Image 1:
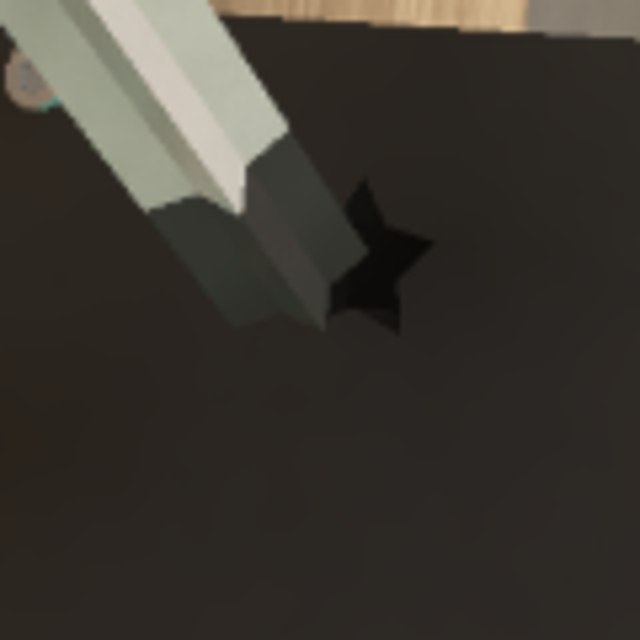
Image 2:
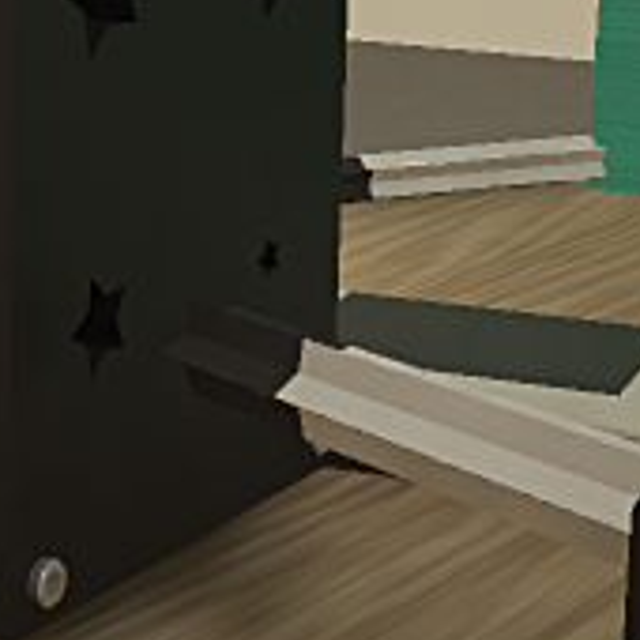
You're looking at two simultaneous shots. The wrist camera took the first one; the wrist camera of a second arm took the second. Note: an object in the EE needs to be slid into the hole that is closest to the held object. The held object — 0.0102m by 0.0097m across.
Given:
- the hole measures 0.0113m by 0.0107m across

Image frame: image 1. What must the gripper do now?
Tilt the object's rear end 23° toward the bottom of the picture, pivoting on its tip. Roll it 2° clockwise, as seen from its rear end. Shift the object 1 mm toward the top of the picture. Then push it straight in.
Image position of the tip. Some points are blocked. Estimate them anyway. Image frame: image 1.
(290, 270)
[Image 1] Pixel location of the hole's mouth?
(357, 261)
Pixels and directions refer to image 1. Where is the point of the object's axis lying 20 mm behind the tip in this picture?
(195, 134)
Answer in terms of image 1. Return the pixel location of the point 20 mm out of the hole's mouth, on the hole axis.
(252, 249)
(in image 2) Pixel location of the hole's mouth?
(100, 325)
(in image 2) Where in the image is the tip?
(203, 343)
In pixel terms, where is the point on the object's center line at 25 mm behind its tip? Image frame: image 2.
(367, 403)
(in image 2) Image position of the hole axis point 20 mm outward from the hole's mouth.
(268, 355)
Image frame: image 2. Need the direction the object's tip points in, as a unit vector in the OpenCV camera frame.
[-0.49, -0.19, 0.85]
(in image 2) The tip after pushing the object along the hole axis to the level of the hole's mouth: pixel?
(106, 326)
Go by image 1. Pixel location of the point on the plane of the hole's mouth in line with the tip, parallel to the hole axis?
(351, 276)
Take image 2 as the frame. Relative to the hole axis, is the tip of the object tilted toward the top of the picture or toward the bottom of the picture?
up
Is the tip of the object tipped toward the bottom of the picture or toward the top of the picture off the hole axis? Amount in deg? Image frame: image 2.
7° up
